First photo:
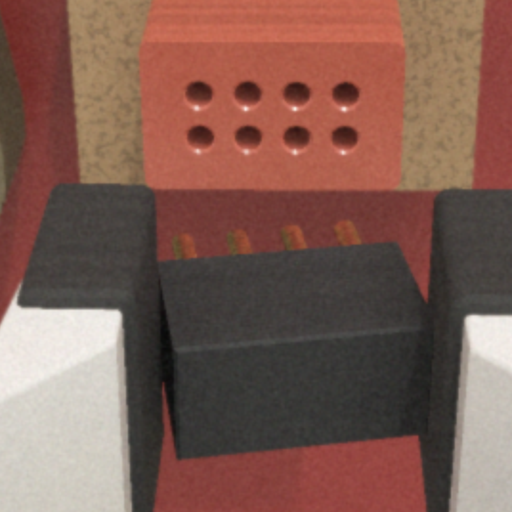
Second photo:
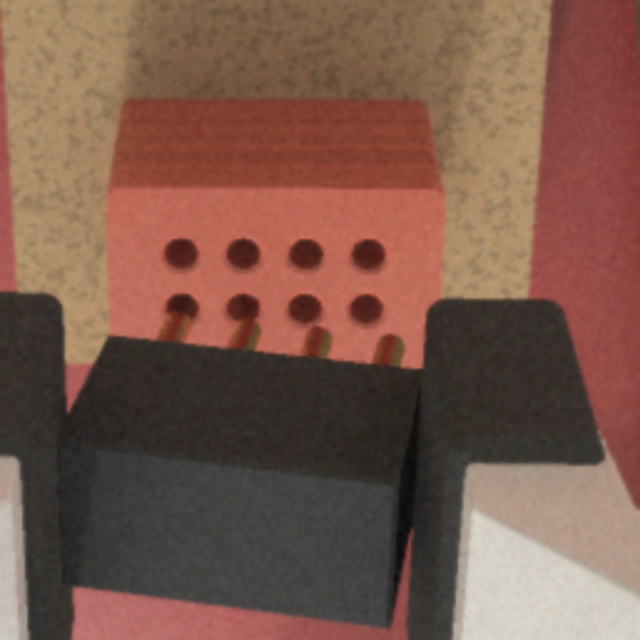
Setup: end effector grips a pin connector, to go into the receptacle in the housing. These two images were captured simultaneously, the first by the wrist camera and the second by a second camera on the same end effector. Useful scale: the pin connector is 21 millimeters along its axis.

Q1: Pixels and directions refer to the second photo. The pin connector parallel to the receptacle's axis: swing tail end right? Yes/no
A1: yes
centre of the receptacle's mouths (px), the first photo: (272, 117)
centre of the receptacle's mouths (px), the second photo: (274, 283)
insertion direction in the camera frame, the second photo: [0.02, -0.46, 0.89]
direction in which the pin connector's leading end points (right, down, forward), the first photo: [-0.17, -0.46, 0.87]
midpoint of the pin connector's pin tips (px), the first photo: (263, 259)

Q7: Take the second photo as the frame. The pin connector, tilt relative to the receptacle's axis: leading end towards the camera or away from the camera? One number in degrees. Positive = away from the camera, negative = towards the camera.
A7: 0
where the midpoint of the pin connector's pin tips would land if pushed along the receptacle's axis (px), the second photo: (280, 233)
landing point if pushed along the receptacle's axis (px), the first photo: (268, 156)
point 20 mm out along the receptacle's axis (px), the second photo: (276, 413)

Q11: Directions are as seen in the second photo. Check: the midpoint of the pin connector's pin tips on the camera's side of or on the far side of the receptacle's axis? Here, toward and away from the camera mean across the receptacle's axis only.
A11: camera's side

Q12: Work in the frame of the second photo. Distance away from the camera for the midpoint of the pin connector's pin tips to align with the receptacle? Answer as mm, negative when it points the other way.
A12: 5

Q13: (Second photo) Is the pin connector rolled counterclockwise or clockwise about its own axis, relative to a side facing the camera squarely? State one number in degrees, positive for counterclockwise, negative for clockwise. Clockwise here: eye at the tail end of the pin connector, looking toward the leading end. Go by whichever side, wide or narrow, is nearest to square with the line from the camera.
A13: 15
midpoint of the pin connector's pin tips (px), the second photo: (282, 365)
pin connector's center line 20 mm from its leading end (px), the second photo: (226, 525)

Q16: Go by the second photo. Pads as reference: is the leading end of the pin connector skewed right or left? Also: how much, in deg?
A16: right, 11 deg
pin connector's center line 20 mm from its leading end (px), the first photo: (303, 385)

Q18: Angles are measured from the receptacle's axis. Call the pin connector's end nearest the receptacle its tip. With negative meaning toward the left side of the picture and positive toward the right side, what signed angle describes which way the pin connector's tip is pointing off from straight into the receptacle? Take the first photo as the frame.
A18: -11°

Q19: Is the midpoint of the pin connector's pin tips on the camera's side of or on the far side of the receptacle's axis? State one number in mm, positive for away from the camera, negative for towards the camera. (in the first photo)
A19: 5
